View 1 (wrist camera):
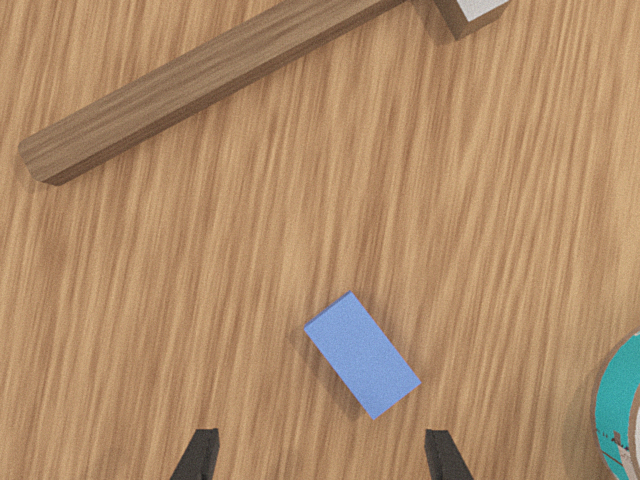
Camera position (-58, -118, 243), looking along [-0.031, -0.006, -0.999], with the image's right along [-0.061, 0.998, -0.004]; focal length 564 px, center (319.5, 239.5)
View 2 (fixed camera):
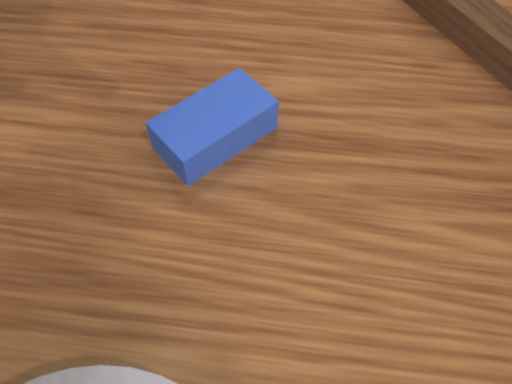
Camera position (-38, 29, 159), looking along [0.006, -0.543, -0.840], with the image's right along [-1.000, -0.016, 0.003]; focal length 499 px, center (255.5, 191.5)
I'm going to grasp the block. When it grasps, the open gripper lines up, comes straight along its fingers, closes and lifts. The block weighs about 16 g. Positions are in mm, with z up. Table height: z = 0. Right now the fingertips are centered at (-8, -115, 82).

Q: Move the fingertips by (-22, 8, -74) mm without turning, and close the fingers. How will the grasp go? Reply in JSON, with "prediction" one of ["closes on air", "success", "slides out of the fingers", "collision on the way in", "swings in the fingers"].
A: {"prediction": "success"}

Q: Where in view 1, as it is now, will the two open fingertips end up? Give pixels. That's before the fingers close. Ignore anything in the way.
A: (273, 327) and (413, 328)

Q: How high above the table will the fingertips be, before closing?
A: 8 mm
